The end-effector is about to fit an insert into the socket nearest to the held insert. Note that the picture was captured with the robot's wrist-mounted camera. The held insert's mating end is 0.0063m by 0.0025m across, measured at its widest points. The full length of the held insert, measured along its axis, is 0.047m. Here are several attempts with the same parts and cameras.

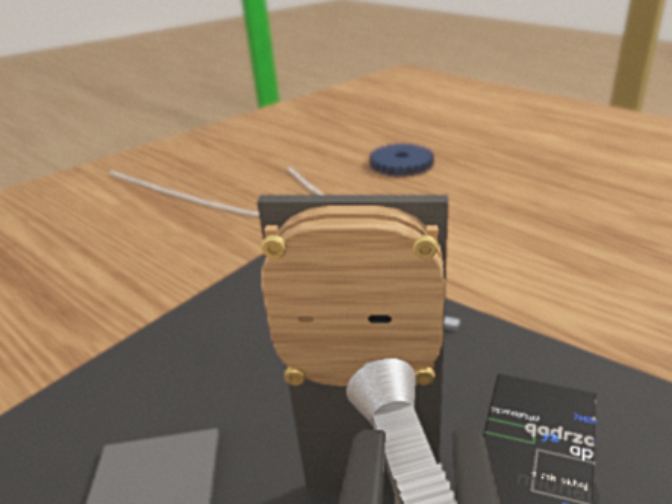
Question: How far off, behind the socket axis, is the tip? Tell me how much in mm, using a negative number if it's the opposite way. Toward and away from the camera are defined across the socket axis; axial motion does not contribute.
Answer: -2
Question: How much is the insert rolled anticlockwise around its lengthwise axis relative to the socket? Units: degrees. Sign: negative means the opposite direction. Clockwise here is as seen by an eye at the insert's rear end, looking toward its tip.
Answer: 0
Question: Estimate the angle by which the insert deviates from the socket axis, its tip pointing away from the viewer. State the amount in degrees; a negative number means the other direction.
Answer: 2
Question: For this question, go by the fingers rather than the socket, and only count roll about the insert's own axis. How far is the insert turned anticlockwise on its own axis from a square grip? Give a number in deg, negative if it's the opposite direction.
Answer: 0

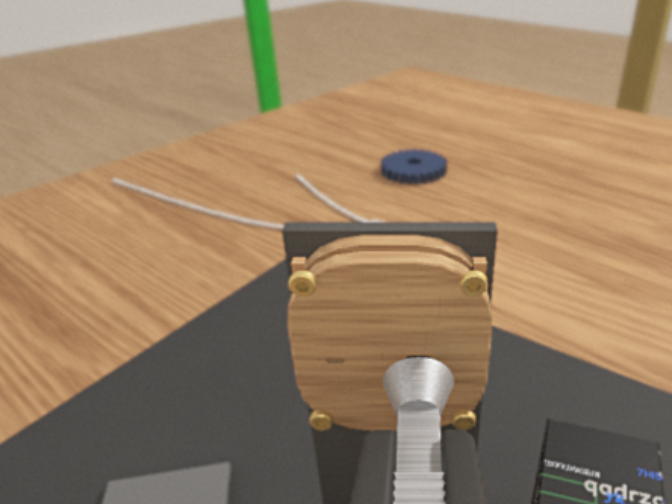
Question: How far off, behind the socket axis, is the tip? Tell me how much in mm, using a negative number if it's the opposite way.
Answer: 0
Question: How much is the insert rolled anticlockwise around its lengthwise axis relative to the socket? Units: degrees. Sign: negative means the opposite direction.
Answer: 0
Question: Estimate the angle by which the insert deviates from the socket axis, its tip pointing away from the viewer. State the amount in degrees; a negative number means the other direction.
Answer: 0
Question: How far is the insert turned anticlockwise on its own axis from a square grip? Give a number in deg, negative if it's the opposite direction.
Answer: 0
